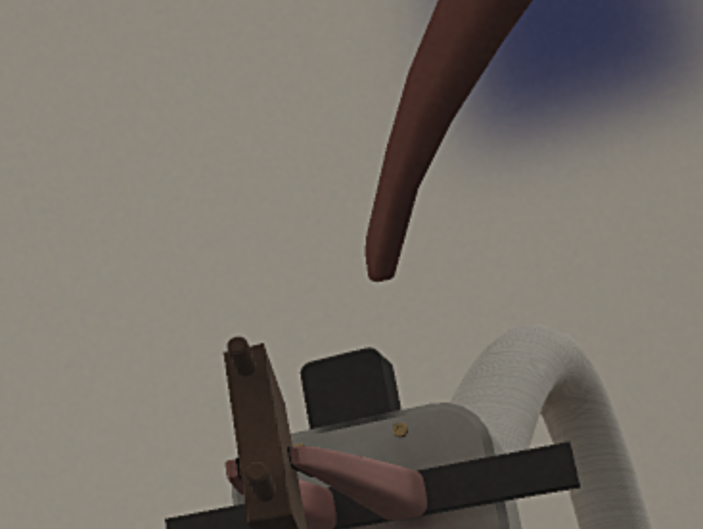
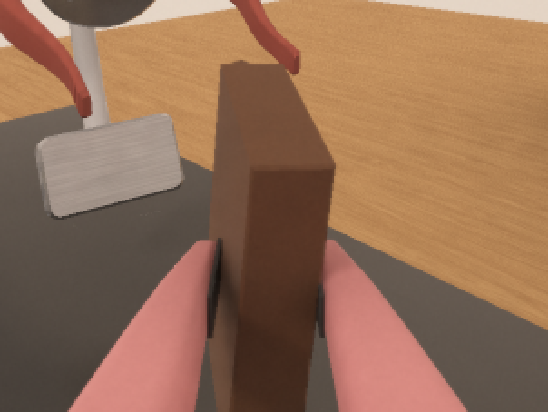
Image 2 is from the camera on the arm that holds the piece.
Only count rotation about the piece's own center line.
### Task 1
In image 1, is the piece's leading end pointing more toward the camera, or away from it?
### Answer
Toward
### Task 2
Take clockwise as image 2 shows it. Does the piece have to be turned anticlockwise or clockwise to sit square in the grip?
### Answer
Anticlockwise
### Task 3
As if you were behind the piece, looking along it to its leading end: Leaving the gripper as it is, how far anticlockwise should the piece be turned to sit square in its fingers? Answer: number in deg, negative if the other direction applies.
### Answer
+5
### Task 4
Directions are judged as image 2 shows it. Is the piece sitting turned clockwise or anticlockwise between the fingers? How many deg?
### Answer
5 degrees clockwise
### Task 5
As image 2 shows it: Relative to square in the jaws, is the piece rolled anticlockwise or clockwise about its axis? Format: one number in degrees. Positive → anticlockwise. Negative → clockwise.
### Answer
-5
